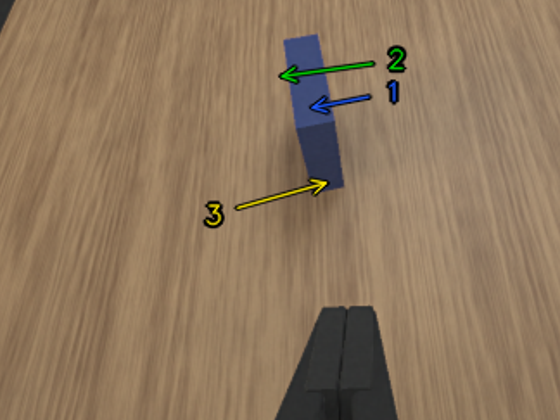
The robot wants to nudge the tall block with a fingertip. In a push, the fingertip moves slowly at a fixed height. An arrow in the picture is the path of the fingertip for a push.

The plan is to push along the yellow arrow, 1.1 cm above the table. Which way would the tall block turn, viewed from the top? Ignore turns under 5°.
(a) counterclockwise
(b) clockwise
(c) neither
a
